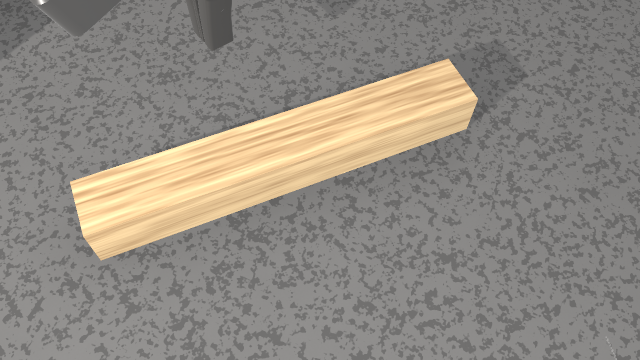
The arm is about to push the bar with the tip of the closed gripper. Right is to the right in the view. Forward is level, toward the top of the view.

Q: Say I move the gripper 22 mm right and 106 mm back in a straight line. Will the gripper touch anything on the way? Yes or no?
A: No
